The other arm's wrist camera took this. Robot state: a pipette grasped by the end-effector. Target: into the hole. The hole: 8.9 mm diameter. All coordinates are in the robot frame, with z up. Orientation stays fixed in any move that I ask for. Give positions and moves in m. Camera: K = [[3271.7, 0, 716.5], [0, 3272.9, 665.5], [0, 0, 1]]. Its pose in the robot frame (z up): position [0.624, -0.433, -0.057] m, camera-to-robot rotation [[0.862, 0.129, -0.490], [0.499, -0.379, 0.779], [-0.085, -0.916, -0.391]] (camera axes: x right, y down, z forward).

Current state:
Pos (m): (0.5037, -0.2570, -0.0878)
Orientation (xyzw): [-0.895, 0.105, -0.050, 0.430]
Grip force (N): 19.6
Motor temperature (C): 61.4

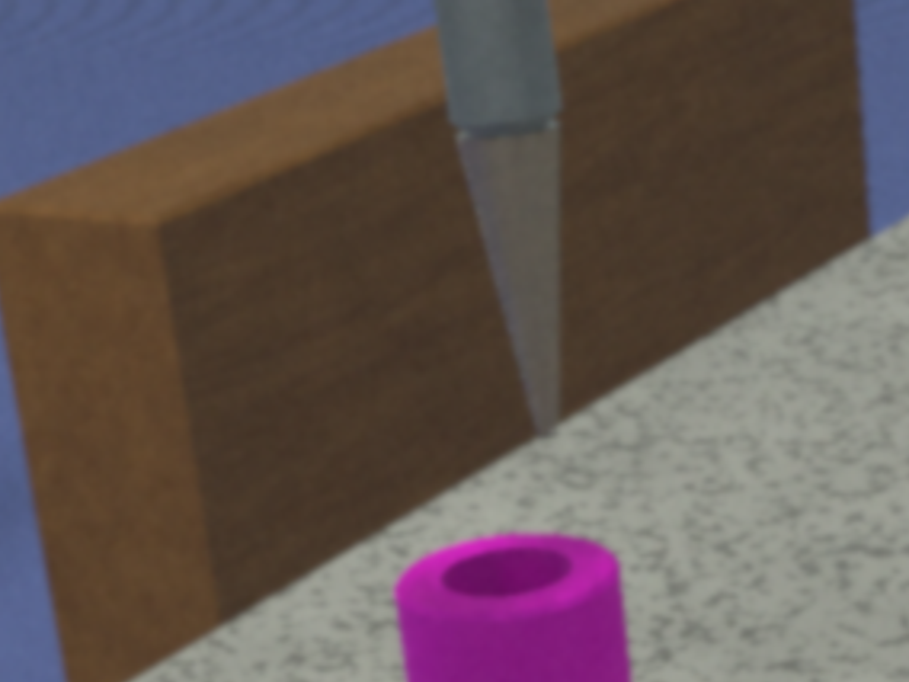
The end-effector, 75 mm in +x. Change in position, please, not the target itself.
(0.0750, 0.0000, 0.0000)

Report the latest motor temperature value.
61.4 C
